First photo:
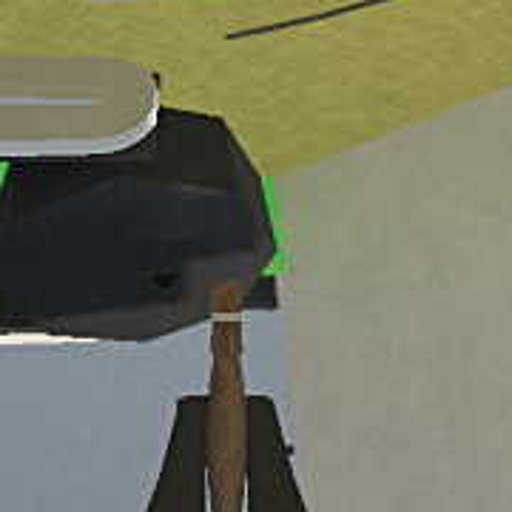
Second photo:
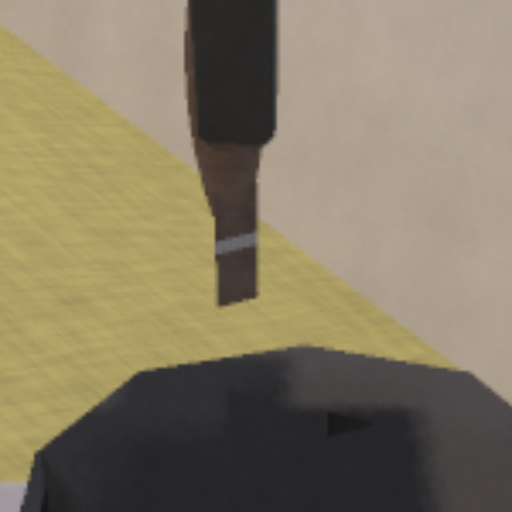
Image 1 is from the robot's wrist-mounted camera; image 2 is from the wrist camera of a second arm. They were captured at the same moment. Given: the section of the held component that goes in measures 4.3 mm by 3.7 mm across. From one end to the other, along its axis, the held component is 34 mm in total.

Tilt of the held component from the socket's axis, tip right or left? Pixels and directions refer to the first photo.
right

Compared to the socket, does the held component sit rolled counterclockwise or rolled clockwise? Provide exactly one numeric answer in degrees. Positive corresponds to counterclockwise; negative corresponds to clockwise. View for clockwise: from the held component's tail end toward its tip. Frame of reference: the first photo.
0

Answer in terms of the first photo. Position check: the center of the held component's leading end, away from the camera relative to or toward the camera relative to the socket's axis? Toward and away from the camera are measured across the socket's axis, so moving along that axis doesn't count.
toward

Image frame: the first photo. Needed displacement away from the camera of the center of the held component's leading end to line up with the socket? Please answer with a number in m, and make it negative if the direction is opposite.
0.0099

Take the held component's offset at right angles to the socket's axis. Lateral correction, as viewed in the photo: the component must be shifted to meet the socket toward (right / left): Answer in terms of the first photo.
Left
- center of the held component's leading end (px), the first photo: [226, 284]
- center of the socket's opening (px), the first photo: [165, 280]
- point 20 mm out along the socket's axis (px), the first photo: [177, 400]
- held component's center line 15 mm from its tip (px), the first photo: [226, 383]
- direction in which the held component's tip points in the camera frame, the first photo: [0.00, -0.69, 0.72]
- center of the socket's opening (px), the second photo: [344, 423]
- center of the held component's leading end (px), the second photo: [231, 297]
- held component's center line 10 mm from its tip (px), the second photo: [229, 197]
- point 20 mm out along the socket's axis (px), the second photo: [347, 205]
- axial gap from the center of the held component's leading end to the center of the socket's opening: 0.0085 m
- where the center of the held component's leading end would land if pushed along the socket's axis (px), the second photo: [233, 382]
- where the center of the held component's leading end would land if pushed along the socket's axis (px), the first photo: [218, 236]

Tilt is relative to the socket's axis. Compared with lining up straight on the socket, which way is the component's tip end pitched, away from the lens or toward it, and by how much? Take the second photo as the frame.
Away from the lens, 9°
